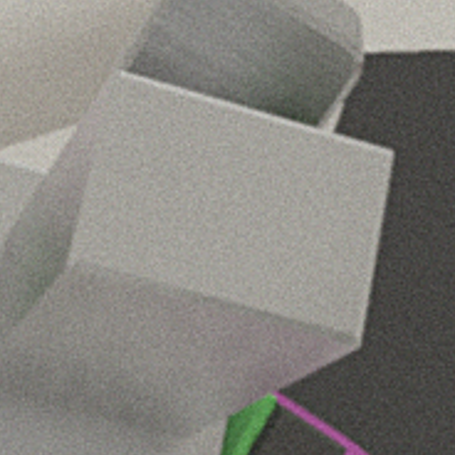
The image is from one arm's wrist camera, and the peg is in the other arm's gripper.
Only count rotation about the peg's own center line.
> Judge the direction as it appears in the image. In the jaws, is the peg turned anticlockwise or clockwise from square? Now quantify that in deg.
Anticlockwise, 19°
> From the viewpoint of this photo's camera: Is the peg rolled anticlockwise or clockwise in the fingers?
Anticlockwise
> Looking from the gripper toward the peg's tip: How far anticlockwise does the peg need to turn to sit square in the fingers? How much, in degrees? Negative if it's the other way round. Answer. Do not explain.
19
